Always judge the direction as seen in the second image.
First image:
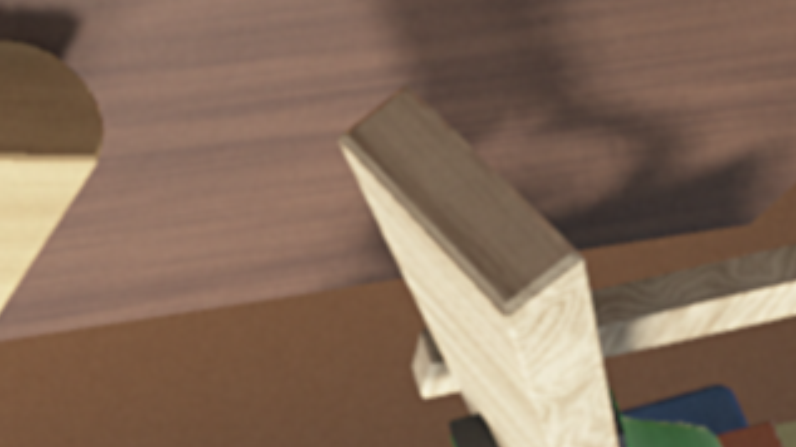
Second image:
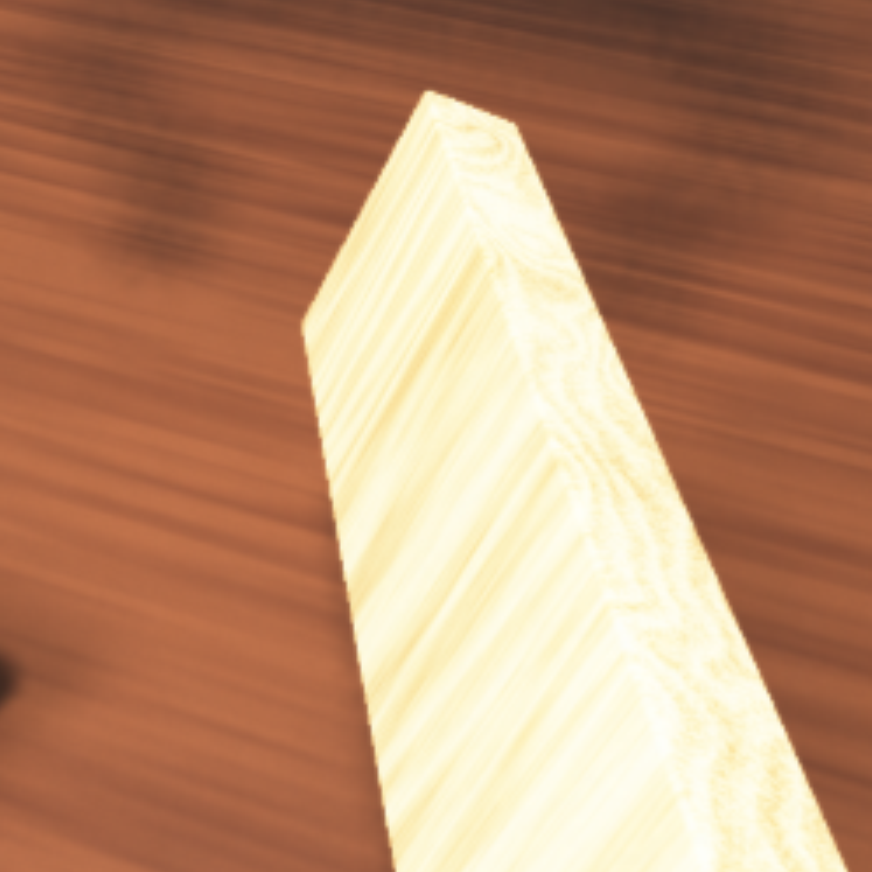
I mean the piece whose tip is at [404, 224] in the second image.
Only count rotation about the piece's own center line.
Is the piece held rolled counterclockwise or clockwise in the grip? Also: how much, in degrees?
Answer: clockwise, 22.0 degrees

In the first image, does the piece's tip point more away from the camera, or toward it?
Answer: toward
